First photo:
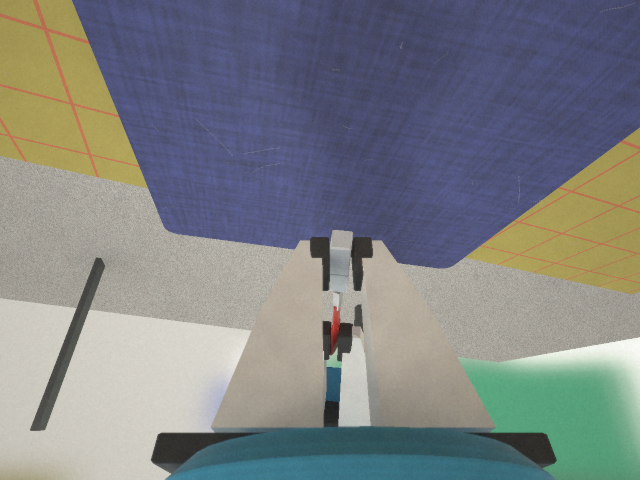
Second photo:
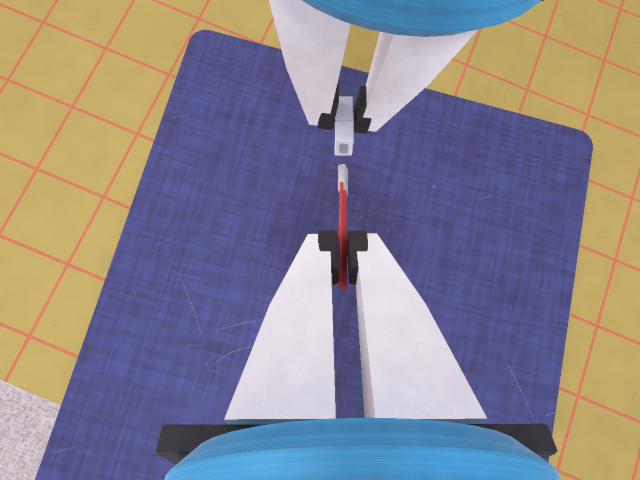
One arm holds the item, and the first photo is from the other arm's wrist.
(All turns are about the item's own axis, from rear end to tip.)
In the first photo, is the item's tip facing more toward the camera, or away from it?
toward
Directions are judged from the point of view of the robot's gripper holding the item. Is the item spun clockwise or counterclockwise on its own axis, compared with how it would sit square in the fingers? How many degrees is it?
17 degrees counterclockwise
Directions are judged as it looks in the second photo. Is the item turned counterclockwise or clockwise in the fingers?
counterclockwise
